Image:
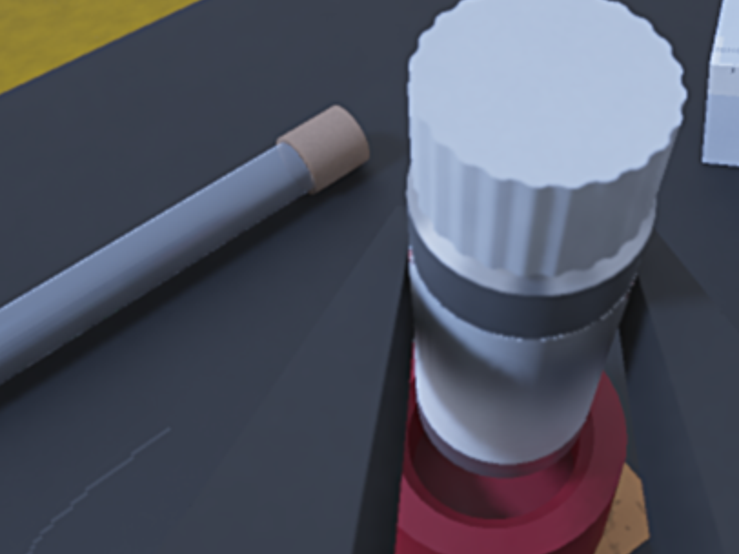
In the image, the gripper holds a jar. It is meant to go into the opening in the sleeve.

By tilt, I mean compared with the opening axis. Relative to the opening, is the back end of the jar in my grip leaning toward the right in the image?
Yes
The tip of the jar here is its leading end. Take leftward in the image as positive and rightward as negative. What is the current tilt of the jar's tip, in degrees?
2.7°
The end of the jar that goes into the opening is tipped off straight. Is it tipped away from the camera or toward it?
away
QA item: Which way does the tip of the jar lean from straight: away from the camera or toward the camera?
The tip leans 2.9° away from the camera.
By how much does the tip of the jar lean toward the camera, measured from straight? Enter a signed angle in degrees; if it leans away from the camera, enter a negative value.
-2.9°
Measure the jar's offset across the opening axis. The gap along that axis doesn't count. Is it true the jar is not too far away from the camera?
No
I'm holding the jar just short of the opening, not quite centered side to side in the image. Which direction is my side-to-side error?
Rightward.
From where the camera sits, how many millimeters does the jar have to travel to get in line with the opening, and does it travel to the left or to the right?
1.1 mm, to the left
